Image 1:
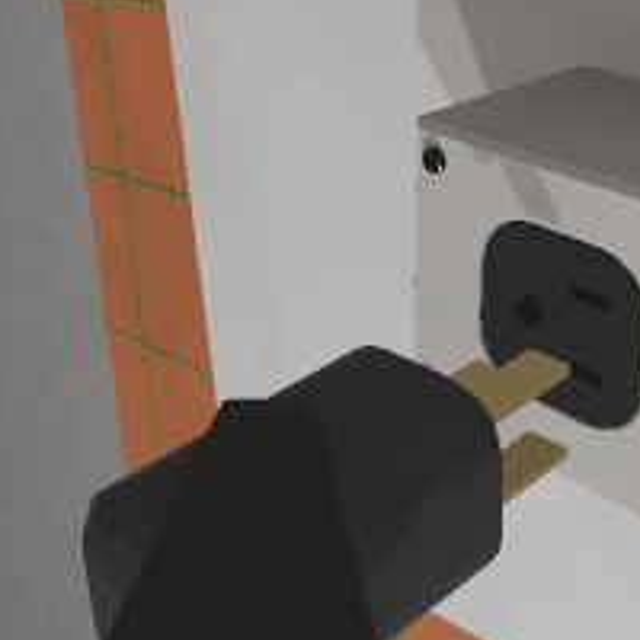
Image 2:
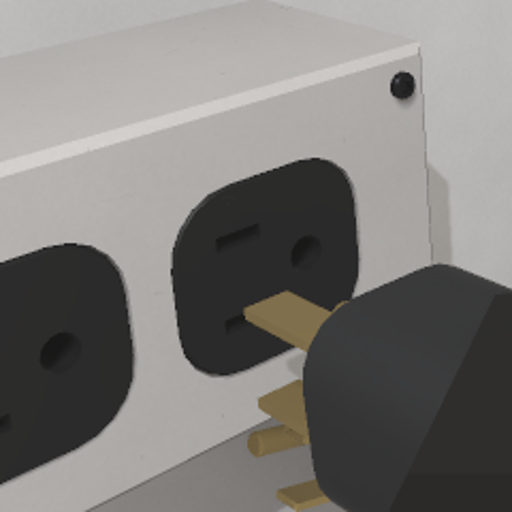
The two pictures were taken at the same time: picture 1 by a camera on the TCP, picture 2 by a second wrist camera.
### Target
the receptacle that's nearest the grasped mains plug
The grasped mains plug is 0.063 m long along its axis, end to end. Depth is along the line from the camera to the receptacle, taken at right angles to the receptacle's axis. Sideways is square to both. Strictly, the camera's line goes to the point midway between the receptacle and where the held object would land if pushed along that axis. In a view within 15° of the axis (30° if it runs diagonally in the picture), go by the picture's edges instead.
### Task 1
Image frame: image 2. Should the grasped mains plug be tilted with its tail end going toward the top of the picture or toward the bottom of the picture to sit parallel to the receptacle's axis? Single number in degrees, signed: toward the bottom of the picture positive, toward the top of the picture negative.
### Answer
0
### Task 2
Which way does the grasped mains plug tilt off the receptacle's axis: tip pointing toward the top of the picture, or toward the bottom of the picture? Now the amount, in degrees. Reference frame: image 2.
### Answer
0°
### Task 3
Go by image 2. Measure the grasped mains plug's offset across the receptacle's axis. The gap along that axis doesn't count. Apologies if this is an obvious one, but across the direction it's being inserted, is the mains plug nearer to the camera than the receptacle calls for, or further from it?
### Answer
nearer
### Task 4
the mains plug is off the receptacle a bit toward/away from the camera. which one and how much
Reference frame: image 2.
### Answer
toward, 6 mm
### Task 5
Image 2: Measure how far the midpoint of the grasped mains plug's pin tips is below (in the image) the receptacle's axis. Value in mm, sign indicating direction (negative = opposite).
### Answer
6
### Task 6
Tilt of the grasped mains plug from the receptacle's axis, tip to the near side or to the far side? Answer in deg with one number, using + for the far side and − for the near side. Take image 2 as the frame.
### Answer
4
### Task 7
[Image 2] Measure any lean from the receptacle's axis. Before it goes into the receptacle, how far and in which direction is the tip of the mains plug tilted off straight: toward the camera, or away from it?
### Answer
4° away from the camera
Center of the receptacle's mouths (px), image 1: (558, 324)
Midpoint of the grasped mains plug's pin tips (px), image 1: (519, 388)
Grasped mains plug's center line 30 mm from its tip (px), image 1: (365, 490)
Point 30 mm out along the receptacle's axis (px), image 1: (417, 395)
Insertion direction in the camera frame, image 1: [0.75, -0.25, 0.61]
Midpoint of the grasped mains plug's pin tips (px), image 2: (305, 333)
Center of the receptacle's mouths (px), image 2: (273, 266)
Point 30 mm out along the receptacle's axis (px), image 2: (409, 332)
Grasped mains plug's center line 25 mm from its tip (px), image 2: (424, 396)
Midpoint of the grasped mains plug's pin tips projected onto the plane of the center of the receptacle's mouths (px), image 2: (222, 290)
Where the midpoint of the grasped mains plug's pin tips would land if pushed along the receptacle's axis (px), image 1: (605, 342)
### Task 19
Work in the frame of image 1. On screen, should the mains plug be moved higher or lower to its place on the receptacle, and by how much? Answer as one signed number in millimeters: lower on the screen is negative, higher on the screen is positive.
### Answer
+5 mm
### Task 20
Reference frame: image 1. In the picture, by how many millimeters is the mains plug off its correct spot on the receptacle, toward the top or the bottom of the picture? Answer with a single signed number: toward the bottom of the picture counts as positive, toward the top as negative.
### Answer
+5 mm
